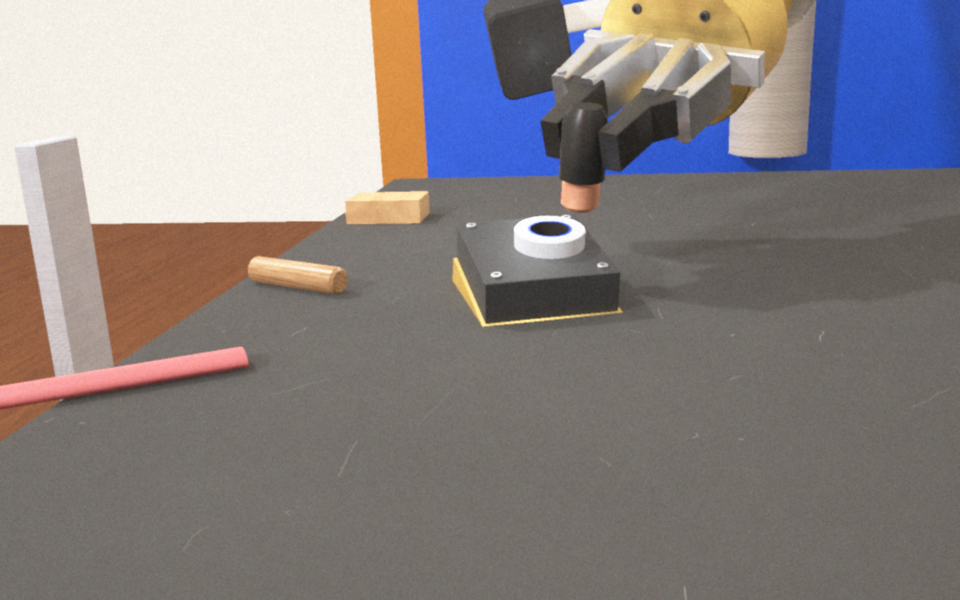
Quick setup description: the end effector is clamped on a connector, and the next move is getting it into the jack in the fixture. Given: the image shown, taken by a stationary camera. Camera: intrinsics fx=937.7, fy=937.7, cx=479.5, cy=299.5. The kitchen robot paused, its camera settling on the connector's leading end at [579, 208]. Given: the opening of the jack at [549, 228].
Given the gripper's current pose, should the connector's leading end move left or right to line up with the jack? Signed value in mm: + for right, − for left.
-12.1

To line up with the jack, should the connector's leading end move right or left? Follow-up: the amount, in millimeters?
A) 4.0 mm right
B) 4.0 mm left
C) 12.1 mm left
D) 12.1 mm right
C

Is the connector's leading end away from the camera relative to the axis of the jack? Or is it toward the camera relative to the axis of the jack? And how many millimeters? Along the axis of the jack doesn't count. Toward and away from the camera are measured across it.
away, 23.3 mm

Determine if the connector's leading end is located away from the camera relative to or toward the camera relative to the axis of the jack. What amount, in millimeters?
away, 23.3 mm

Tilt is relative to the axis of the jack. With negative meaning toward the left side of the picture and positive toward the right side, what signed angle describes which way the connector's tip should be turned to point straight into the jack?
+2°

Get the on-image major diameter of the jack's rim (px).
40 px

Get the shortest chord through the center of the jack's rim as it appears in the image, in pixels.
15 px

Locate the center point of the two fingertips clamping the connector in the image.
[580, 146]

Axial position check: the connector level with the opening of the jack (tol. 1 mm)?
yes

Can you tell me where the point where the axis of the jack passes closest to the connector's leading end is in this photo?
[549, 227]

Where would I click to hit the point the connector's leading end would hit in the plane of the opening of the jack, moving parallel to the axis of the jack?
[579, 209]

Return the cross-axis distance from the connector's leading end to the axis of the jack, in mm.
26.2 mm
